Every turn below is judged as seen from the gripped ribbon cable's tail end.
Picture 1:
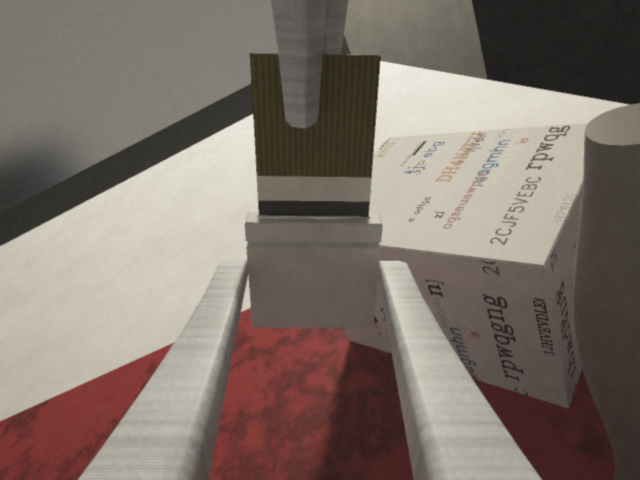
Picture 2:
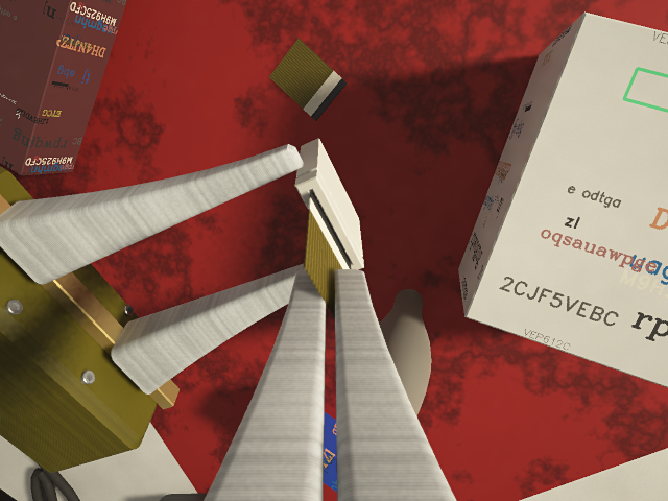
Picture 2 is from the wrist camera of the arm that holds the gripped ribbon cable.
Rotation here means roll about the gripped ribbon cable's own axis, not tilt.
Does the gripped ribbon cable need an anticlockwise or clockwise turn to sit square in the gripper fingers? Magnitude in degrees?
25 degrees clockwise
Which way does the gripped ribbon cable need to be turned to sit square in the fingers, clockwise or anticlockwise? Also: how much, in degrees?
25 degrees clockwise
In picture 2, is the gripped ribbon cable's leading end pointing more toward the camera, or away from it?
Away
